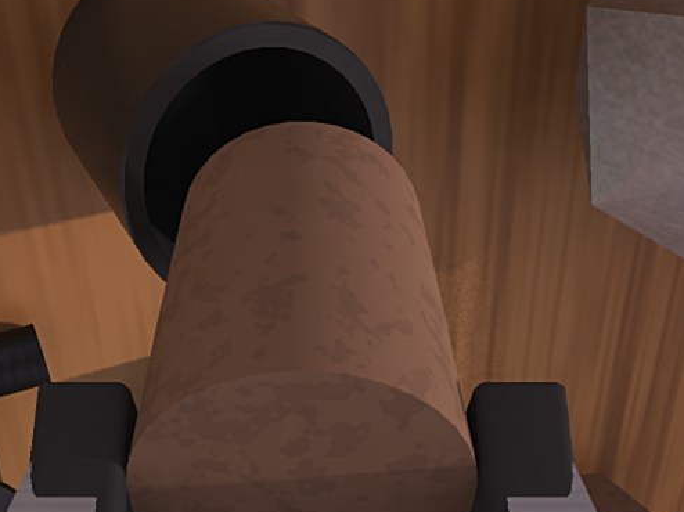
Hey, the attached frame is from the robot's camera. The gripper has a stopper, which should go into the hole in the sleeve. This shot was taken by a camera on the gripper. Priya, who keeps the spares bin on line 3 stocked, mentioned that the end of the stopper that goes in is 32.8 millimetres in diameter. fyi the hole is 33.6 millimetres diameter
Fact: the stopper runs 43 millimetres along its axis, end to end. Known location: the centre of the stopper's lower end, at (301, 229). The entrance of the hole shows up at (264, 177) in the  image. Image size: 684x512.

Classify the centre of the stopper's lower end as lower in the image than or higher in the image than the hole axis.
lower

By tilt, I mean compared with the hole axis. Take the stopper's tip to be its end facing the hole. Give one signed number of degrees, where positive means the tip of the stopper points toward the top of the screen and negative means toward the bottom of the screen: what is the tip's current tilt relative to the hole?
13.0

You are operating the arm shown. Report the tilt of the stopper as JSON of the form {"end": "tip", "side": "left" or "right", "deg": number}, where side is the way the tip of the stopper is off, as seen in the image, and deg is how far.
{"end": "tip", "side": "right", "deg": 21.7}

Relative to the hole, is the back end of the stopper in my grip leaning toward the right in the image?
No
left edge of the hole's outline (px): (144, 195)
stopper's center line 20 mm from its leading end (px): (301, 336)
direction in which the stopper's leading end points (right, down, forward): [0.00, -0.77, 0.63]
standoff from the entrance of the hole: 13.1 mm
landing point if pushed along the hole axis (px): (265, 193)
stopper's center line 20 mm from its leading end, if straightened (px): (369, 296)
